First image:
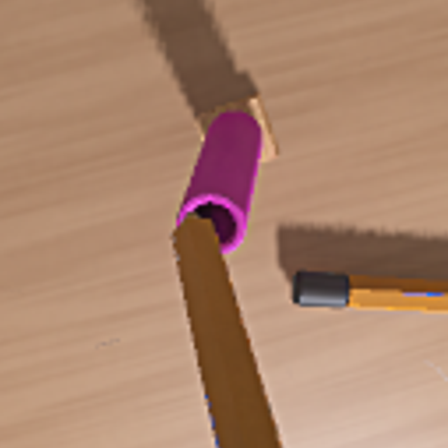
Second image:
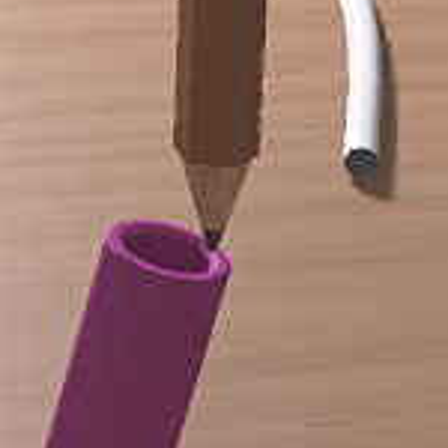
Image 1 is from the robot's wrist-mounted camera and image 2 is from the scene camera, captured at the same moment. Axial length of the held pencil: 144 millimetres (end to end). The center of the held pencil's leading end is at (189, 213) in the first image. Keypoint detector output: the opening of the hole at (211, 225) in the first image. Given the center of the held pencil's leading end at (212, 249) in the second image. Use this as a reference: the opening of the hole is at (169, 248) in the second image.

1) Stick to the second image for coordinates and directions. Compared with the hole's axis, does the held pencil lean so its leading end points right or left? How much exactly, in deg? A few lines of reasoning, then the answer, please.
Leading end at (212, 249)
20 mm back along its center line: (219, 78)
If it were straight, that would be at (262, 84)
The difference has a component of 42.5 px left
At about 9.42 px/mm, that's 42.5 / 9.42 = 4.5 mm
Its tail end leans asin(4.5 / 20) = 13° that way, so its leading end points right
So: Right, 13°
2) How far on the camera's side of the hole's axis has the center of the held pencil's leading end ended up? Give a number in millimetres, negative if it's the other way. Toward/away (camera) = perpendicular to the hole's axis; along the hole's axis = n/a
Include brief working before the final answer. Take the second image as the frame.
The second image: leading end at (212, 249), hole at (169, 248)
The first image: leading end at (189, 213), hole at (211, 225)
Let g be the gap along the axis, d the offset away from the second image's camera, and s the offset to the right in the second image
s ≈ 4.5 mm
In the second image it looks 1.2 mm out along the axis: 0.91 g + 0.41 d = 1.2
In the first image it looks -1.1 mm out along the axis: 0.42 g + 0.9 d + 0.12 s = -1.1
Solving: g = 2.7 mm, d = -3.1 mm
So: 3.1
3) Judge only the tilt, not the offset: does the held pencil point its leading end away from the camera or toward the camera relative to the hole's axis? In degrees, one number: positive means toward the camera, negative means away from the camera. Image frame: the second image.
-2
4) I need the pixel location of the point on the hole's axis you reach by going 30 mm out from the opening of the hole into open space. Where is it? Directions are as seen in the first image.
(192, 293)
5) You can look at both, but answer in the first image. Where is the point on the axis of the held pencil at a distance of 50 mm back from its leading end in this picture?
(221, 337)
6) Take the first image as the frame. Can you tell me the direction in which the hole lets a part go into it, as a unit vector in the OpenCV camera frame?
[0.00, -0.35, 0.94]
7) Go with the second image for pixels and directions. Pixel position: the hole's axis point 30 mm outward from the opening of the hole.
(242, 1)
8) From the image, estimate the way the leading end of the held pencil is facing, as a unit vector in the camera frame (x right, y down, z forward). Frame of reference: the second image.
[-0.04, 0.94, 0.35]
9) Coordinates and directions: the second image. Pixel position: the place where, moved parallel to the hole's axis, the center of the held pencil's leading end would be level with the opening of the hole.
(205, 271)
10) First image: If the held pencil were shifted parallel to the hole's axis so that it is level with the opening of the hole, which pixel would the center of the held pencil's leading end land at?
(190, 208)
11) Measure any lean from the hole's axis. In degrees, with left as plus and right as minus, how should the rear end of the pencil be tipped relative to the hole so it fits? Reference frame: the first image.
+13°
